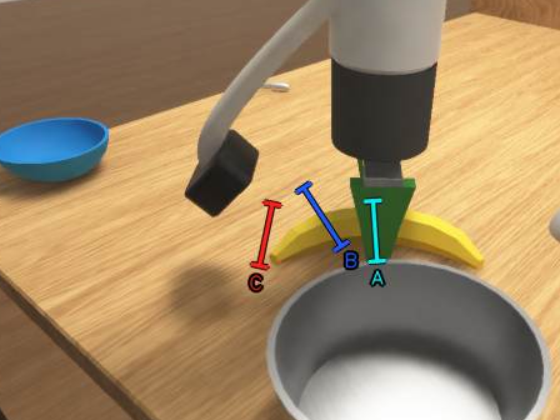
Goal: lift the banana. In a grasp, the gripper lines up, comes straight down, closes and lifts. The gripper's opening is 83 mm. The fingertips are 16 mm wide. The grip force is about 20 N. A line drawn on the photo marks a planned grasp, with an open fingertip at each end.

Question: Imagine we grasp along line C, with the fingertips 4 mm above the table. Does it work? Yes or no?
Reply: No
